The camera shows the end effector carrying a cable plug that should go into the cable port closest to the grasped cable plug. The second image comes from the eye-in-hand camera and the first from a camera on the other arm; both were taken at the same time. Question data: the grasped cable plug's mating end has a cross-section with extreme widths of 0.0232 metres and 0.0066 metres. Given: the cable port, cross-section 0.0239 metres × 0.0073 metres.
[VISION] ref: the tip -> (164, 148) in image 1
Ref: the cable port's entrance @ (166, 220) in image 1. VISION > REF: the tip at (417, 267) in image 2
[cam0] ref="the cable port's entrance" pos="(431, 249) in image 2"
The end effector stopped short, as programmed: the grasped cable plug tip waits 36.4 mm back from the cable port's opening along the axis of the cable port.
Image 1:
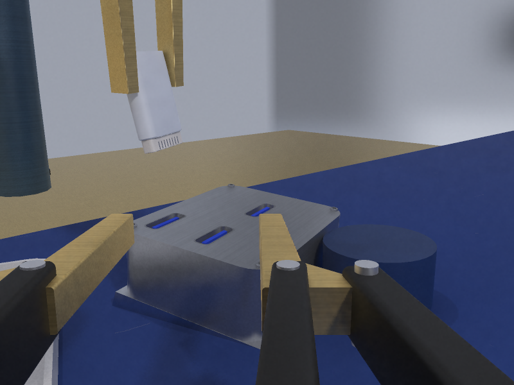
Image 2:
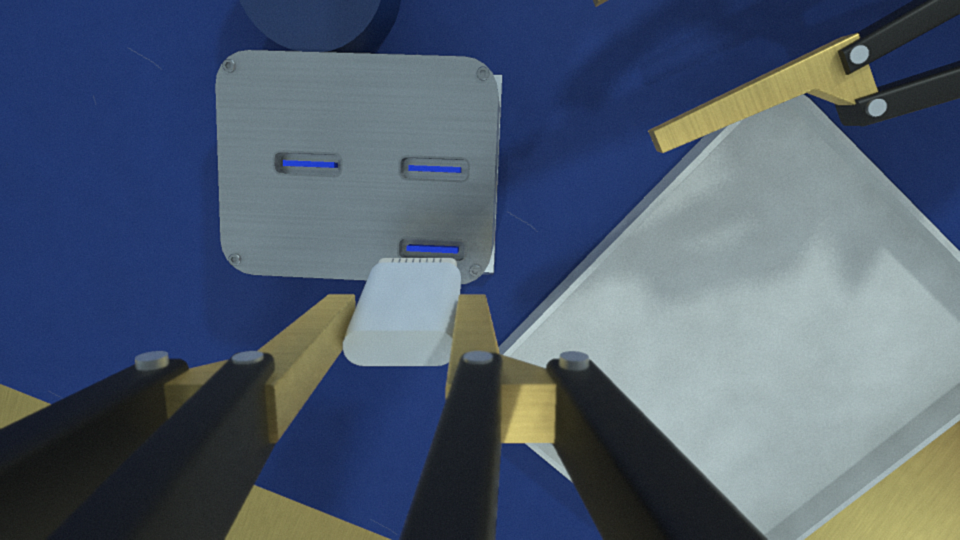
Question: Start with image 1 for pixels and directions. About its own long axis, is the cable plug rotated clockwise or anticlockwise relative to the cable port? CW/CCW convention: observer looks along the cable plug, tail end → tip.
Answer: anticlockwise
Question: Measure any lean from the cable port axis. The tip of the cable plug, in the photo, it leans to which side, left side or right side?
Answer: right
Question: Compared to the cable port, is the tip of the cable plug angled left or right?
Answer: Right.
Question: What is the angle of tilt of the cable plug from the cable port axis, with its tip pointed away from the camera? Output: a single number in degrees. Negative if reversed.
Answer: -7
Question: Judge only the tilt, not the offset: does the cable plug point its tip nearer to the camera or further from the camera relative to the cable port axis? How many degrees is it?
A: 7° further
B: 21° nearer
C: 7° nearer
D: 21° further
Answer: C
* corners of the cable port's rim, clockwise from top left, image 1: (143, 225), (175, 212), (186, 215), (155, 229)
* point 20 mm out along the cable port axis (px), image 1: (166, 181)
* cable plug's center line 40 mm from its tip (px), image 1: (142, 61)
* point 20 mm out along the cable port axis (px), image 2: (423, 257)
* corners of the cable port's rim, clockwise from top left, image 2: (399, 238), (465, 241), (464, 261), (398, 258)
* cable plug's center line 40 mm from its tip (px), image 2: (401, 340)
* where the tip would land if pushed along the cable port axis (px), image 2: (434, 252)
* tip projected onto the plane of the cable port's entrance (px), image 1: (163, 220)
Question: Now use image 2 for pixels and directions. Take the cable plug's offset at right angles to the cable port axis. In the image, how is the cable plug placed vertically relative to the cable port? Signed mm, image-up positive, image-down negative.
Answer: -1.0 mm
